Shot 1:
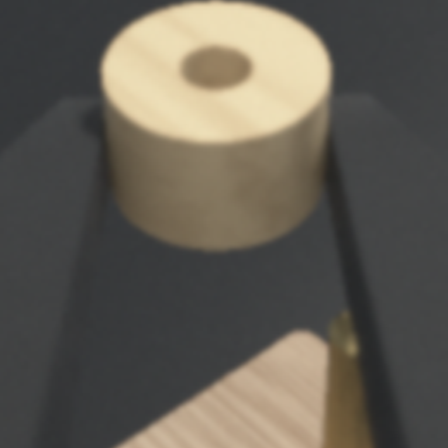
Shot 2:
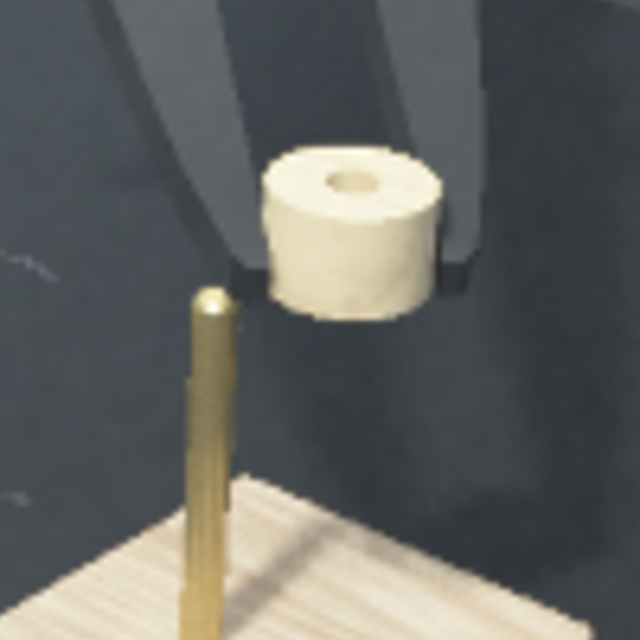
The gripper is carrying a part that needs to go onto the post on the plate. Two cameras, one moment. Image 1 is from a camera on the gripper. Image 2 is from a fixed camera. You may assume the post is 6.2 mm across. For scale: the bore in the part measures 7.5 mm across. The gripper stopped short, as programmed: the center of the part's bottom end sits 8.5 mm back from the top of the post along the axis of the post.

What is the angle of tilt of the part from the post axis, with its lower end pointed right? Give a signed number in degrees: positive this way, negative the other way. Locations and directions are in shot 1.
0
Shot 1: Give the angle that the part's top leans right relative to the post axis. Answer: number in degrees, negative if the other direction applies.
0
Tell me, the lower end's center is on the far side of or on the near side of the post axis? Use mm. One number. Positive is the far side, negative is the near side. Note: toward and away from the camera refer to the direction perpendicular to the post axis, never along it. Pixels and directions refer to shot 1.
13
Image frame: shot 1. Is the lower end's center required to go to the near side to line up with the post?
yes
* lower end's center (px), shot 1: (217, 176)
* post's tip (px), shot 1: (359, 326)
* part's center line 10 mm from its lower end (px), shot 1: (216, 103)
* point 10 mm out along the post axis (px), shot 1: (364, 257)
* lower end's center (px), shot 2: (345, 282)
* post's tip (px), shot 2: (217, 296)
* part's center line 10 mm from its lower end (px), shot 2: (350, 213)
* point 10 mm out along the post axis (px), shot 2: (220, 229)
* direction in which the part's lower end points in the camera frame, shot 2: [-0.06, 0.87, 0.49]
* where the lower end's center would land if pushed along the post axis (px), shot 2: (341, 339)
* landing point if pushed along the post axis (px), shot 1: (218, 234)
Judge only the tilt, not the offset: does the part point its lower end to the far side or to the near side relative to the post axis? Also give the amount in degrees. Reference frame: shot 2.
0°
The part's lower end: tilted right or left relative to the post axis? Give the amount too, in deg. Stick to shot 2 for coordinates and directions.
0°
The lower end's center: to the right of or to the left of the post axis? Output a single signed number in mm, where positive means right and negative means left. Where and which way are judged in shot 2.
17
